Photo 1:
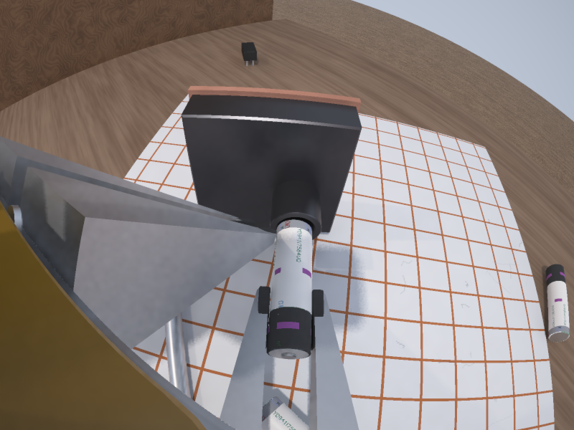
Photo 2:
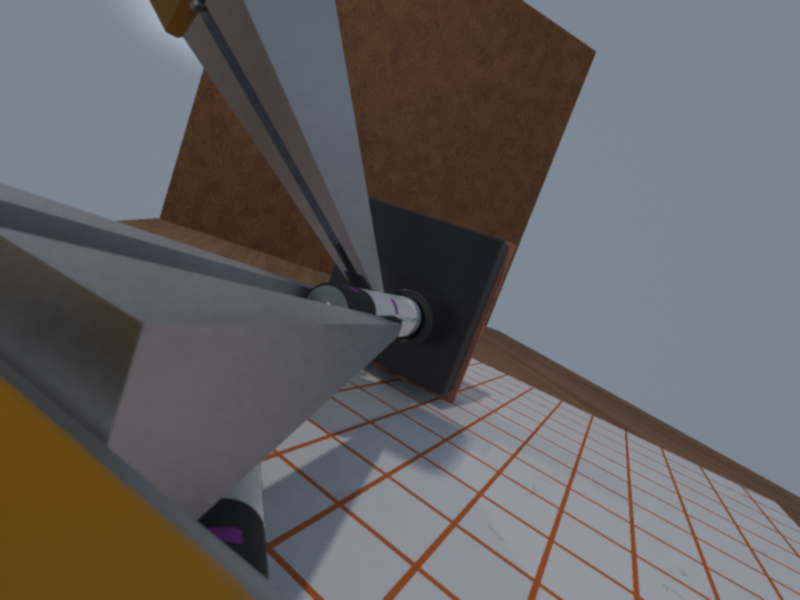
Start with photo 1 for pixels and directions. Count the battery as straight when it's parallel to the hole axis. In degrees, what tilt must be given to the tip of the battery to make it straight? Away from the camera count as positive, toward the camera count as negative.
-2°
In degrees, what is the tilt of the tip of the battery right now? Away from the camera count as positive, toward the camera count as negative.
+2°
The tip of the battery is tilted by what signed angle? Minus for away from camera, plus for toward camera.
-2°
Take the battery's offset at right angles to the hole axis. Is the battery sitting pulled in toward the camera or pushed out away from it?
Pulled in toward the camera, 1 mm.
